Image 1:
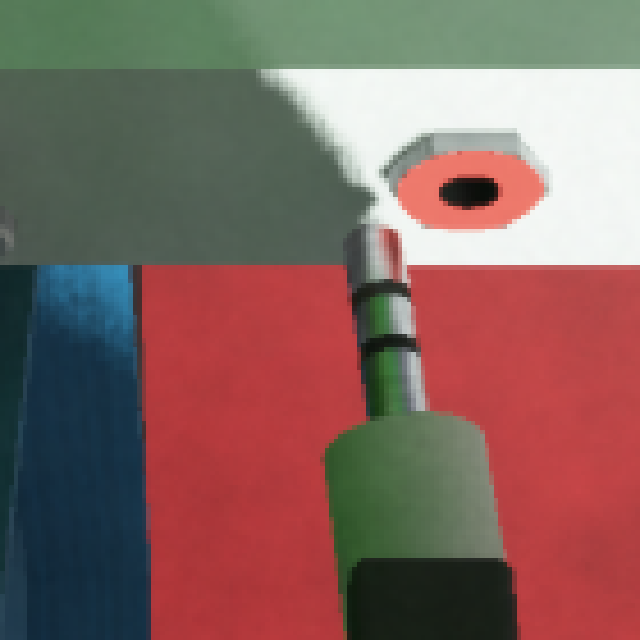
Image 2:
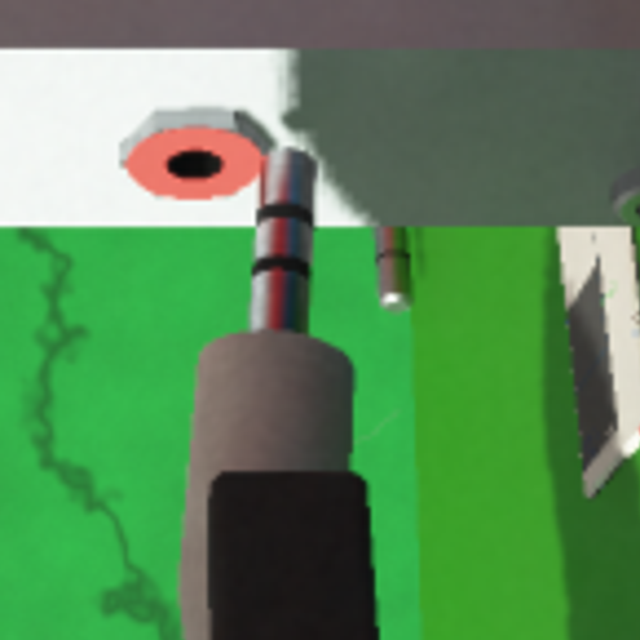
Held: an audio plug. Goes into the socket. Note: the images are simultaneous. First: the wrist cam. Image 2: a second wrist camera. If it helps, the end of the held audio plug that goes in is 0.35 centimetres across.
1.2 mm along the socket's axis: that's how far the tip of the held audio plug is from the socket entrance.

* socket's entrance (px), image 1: (470, 191)
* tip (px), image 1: (371, 233)
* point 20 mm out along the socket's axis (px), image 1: (491, 511)
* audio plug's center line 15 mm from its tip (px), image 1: (406, 466)
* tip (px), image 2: (289, 158)
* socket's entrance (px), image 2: (194, 164)
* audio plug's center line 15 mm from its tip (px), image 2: (275, 383)
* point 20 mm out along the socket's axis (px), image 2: (200, 468)
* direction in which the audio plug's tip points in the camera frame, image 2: [0.10, -0.78, 0.62]
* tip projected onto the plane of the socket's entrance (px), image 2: (288, 141)
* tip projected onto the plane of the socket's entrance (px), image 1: (370, 216)

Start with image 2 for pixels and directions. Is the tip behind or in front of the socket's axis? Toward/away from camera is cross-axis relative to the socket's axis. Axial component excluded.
in front

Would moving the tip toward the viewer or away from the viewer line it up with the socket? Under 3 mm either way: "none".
none

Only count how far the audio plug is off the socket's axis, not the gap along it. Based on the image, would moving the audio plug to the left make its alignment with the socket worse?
No

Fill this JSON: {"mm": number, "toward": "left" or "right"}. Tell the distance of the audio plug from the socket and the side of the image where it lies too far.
{"mm": 6, "toward": "right"}

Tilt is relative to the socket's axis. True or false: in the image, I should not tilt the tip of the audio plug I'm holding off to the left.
False
